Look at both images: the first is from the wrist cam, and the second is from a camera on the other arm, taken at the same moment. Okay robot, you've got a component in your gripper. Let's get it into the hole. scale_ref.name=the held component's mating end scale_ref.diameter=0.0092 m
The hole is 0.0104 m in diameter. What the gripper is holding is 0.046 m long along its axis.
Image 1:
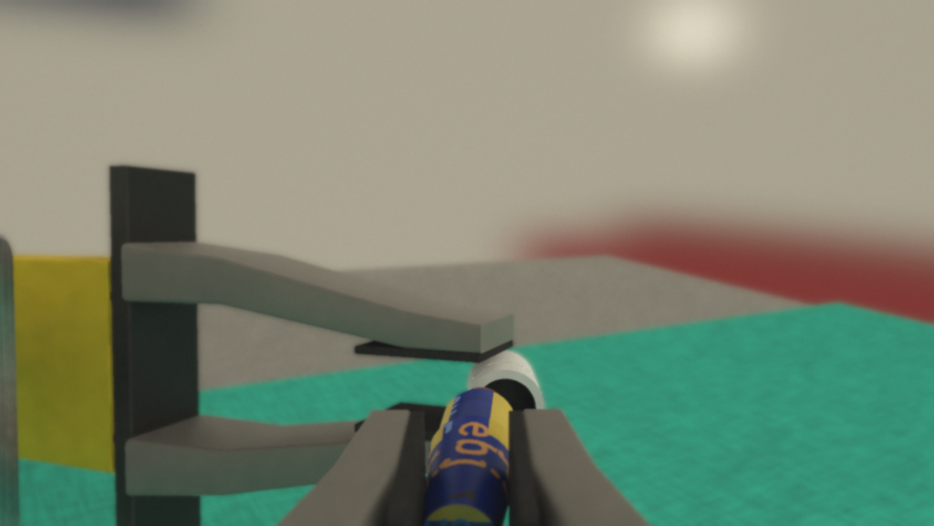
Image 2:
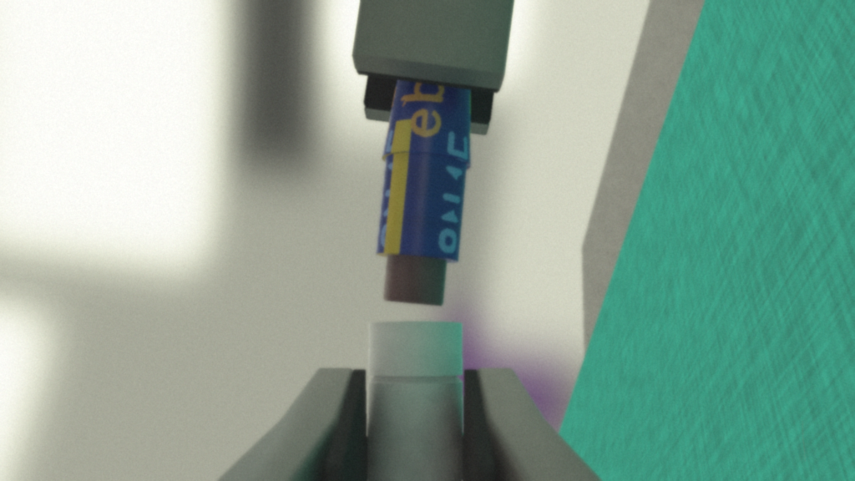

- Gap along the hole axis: 3 mm
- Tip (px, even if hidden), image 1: (481, 410)
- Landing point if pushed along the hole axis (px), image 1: (481, 407)
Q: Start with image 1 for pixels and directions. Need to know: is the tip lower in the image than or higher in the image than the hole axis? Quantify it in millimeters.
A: 0 mm
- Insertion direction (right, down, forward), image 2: [0.00, 0.99, -0.17]
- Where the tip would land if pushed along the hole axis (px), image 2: (412, 322)
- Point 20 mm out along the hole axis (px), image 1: (510, 439)
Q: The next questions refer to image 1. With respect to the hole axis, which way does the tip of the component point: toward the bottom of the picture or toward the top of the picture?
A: Up
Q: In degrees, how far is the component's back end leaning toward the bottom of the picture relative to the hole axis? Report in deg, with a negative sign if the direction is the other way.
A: 6
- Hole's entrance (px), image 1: (505, 409)
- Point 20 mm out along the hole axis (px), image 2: (415, 198)
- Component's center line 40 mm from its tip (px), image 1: (463, 518)
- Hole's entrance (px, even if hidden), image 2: (415, 323)
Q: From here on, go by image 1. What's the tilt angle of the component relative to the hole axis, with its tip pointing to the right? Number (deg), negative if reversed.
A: 4
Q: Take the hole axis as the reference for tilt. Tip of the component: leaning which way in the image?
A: Right
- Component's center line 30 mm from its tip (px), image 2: (431, 109)
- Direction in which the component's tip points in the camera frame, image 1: [0.08, -0.14, 0.99]
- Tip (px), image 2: (412, 303)
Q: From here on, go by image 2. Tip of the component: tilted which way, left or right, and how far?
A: 5° to the left
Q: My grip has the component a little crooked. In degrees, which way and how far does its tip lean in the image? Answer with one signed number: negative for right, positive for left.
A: 5°
